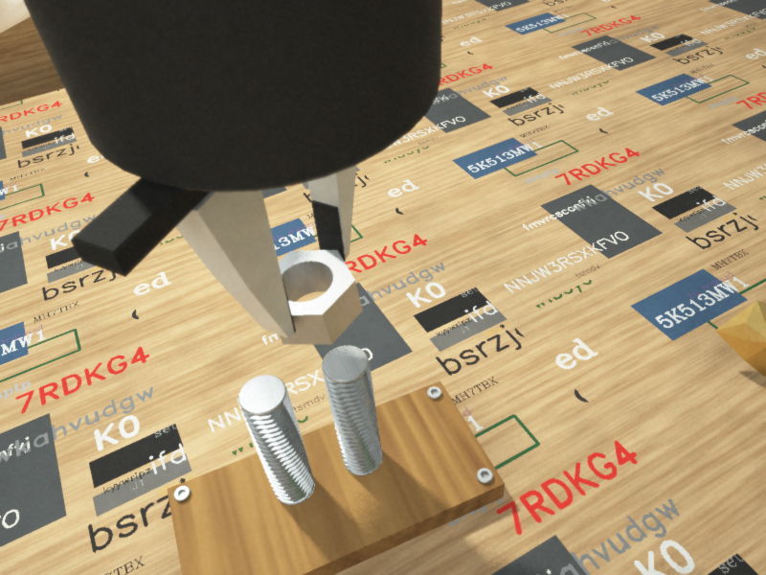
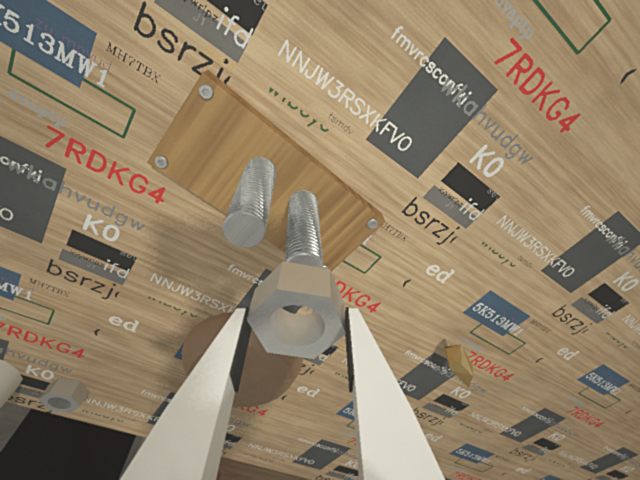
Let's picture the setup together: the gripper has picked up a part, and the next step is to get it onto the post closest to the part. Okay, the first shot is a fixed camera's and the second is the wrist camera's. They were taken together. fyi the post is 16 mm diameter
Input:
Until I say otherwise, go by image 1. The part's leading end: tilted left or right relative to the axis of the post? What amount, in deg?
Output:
4 degrees right
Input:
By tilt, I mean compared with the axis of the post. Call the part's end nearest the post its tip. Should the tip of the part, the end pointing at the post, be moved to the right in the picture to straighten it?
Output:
No
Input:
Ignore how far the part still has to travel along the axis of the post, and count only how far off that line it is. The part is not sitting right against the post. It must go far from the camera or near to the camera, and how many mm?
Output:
Near to the camera, by 3 mm.
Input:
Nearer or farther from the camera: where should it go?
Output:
nearer
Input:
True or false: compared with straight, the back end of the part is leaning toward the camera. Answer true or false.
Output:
true
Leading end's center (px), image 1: [315, 311]
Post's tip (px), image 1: [345, 362]
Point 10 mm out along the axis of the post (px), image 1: [341, 342]
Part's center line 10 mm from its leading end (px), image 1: [308, 289]
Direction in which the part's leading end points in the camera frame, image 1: [0.14, 0.68, 0.72]
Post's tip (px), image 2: [303, 269]
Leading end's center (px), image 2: [300, 295]
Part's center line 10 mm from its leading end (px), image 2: [297, 317]
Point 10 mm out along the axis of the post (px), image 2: [304, 286]
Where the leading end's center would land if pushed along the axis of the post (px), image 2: [300, 256]
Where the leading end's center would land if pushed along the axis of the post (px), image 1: [325, 358]
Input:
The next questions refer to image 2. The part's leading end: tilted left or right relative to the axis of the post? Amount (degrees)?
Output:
4 degrees right
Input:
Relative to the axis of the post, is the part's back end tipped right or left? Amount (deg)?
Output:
4 degrees left
